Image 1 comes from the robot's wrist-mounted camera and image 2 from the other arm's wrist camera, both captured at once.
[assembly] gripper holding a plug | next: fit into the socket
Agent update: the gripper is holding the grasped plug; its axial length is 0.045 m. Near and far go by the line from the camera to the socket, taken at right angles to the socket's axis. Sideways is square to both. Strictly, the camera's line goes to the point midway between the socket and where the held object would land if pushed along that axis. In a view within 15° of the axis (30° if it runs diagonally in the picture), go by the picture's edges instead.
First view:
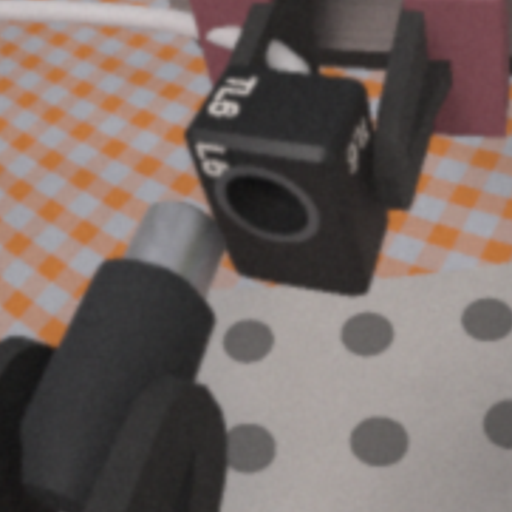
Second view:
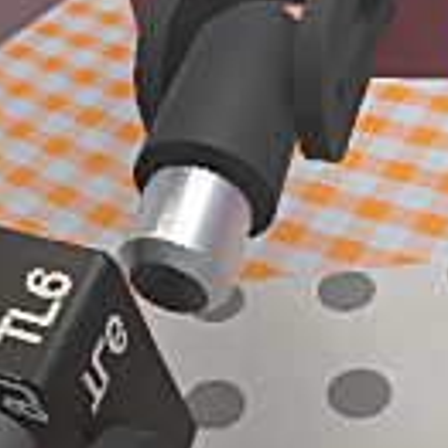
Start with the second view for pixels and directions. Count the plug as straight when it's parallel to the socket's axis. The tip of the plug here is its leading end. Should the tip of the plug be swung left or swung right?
It should be swung left.
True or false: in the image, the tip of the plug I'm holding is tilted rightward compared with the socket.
True
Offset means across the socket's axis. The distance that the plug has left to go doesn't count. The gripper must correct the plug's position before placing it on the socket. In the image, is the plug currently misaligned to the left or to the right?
To the right
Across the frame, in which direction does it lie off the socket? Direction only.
right
